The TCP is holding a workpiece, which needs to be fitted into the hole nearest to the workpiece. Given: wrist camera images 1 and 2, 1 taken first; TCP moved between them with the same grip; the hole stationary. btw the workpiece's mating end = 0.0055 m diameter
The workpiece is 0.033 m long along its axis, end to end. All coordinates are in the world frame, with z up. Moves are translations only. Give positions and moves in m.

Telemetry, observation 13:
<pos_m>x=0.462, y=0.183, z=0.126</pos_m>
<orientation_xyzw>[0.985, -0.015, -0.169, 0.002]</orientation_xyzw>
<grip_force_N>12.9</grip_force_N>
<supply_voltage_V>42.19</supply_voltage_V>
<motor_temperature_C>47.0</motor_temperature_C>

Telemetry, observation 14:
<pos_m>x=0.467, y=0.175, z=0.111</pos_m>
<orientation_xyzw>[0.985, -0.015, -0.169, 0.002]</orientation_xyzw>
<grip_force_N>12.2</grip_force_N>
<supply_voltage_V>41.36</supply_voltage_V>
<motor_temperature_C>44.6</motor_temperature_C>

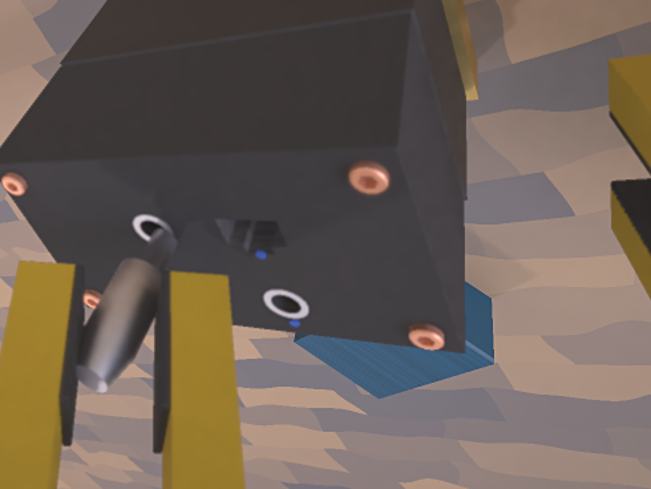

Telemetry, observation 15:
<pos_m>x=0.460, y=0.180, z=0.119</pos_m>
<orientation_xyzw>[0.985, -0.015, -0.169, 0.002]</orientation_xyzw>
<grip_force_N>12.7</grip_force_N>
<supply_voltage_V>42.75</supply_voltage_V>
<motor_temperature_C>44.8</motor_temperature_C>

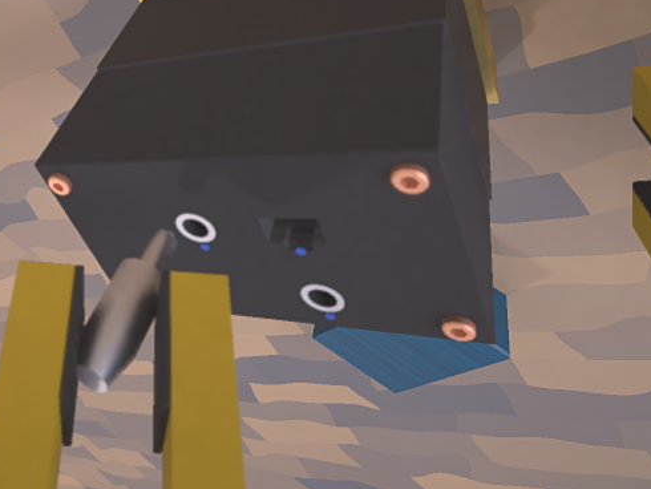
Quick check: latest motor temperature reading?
44.8 C
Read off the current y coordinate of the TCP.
0.180 m
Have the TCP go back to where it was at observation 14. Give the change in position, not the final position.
x=0.007, y=-0.005, z=-0.008
